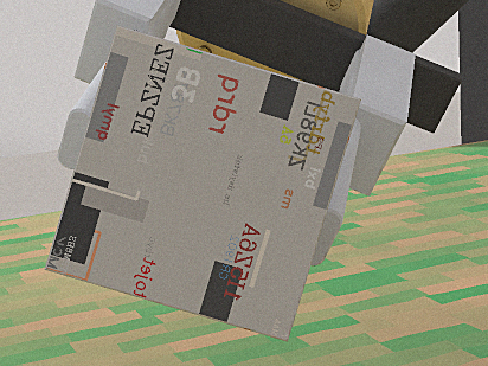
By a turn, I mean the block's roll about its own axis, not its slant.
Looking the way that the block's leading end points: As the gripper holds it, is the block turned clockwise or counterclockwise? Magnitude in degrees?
Clockwise, 5.1°
